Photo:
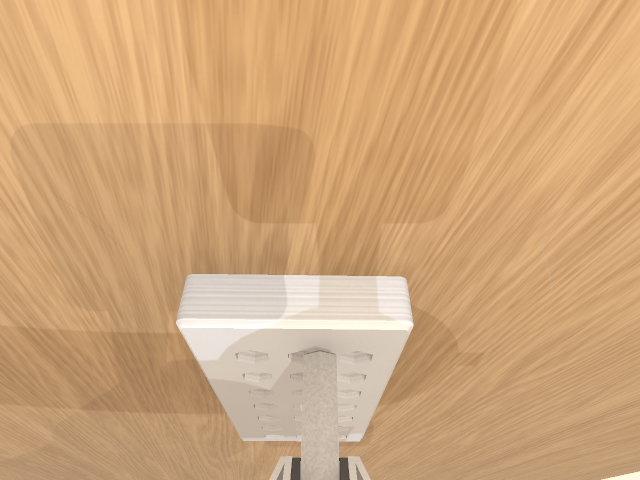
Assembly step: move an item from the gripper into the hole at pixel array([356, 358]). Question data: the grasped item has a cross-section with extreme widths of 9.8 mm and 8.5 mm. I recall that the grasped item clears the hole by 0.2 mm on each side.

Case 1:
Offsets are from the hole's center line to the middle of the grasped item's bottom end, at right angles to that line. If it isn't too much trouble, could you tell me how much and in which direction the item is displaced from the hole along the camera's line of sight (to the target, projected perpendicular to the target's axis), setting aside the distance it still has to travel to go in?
7.4 mm toward the camera
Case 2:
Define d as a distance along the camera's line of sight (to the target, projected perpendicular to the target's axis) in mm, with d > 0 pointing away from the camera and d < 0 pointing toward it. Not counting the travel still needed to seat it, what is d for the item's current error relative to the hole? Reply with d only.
-7.4
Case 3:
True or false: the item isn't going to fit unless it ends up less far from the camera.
False
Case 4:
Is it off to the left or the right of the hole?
left
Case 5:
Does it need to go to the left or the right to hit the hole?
right
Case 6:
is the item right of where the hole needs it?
no
